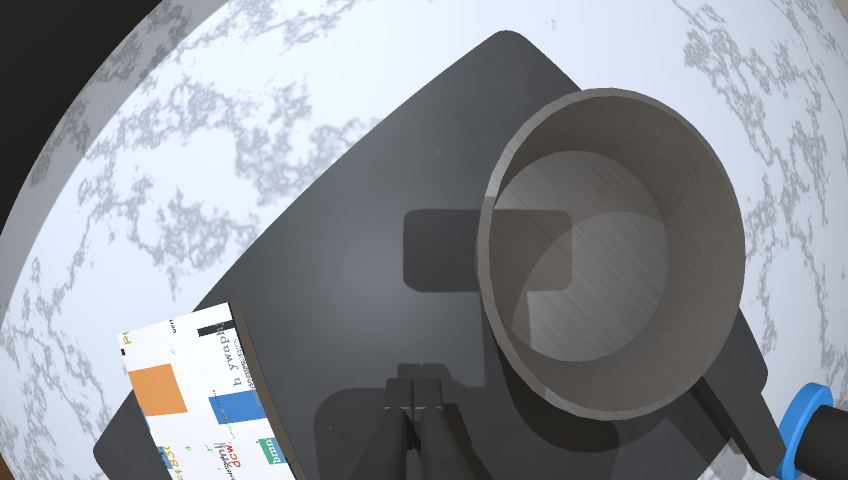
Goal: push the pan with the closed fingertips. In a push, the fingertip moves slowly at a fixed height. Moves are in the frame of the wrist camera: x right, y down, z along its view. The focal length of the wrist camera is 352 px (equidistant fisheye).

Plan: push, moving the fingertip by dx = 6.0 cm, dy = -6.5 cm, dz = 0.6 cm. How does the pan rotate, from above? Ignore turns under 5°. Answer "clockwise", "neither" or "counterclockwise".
clockwise
